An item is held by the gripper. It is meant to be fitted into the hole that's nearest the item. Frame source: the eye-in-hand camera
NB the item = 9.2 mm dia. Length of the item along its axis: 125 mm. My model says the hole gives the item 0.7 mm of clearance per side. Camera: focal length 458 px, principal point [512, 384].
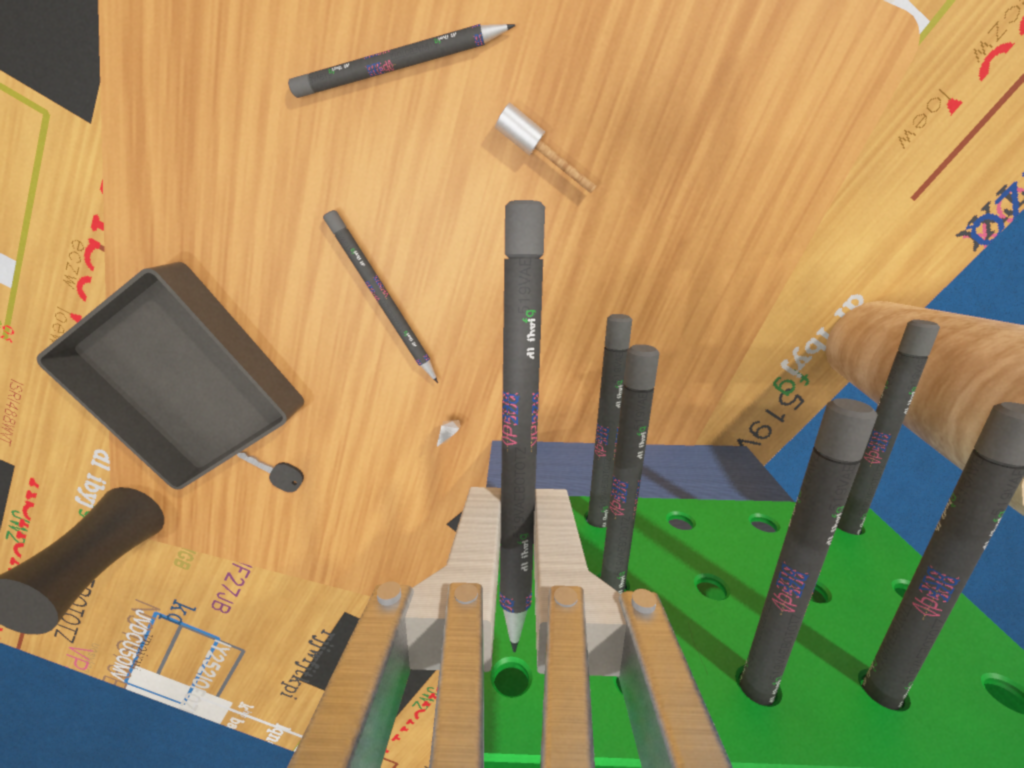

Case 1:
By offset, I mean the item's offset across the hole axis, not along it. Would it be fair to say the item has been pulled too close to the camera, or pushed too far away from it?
pushed
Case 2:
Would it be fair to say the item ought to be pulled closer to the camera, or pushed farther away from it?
pulled
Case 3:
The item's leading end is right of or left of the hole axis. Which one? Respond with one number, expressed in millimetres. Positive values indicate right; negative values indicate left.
1
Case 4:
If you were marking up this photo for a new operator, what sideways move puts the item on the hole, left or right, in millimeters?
Left, 1 mm
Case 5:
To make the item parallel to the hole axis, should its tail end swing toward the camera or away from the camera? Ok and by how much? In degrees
toward, 8.4 deg
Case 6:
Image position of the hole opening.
[511, 676]
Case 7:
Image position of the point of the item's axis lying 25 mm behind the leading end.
[516, 579]
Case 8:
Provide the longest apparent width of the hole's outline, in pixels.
35 px
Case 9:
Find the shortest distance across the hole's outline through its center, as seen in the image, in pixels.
34 px
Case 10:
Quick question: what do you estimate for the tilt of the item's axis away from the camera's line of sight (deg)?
45.1 deg
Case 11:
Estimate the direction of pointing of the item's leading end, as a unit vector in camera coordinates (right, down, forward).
[-0.02, 0.97, 0.25]
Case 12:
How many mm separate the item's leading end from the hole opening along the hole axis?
9 mm
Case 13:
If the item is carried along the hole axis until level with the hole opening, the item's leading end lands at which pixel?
[513, 671]
